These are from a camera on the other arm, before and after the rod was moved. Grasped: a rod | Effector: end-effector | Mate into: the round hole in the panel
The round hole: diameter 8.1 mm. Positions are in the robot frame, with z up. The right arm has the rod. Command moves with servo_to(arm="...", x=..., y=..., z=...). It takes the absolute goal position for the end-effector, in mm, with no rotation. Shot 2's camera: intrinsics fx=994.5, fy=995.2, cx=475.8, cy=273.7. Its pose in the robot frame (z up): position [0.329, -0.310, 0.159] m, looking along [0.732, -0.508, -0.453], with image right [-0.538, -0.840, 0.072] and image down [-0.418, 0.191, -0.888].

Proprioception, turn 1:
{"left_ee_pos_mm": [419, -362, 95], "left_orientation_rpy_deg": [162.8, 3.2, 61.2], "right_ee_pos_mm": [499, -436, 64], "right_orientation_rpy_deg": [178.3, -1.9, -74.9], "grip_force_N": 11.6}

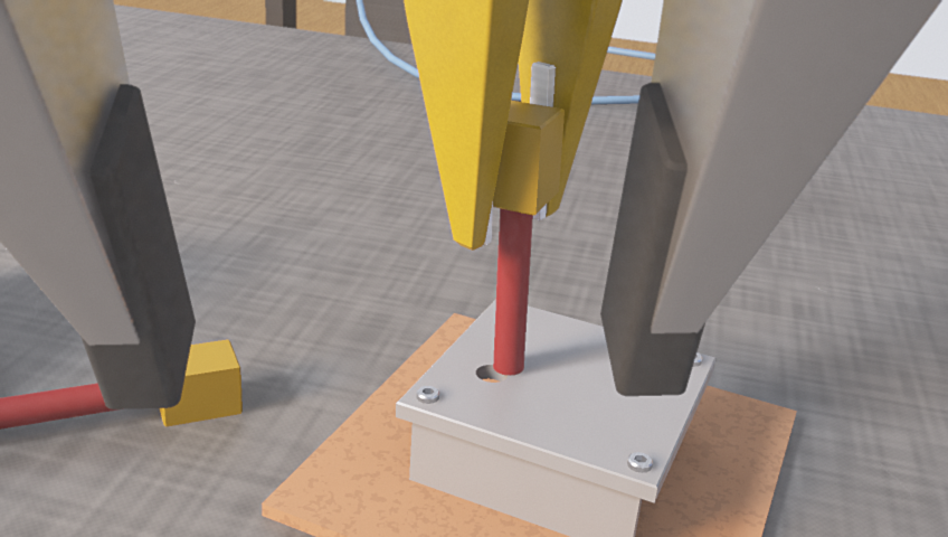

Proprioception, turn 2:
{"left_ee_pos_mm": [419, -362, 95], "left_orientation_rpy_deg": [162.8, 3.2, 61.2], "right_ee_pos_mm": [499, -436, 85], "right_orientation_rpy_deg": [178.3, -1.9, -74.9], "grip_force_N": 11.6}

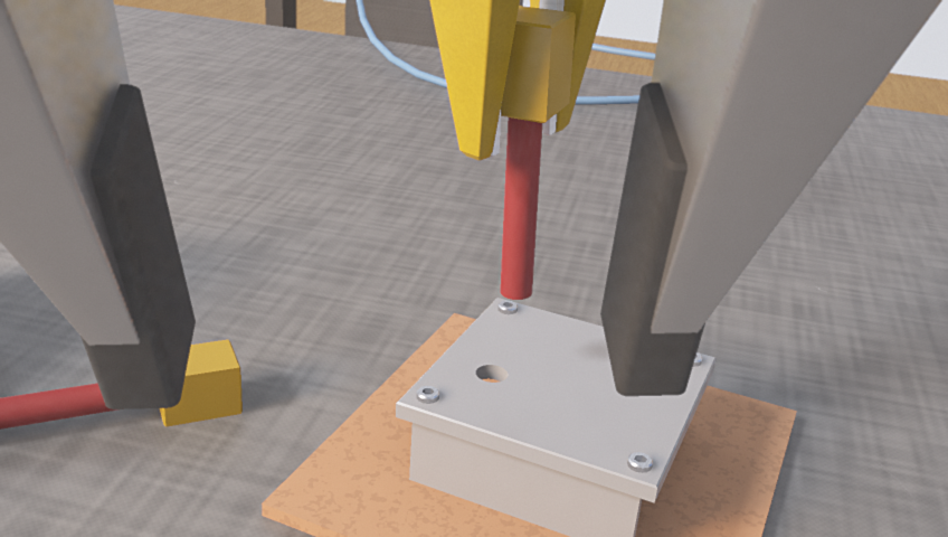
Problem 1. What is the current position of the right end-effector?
[499, -436, 85]
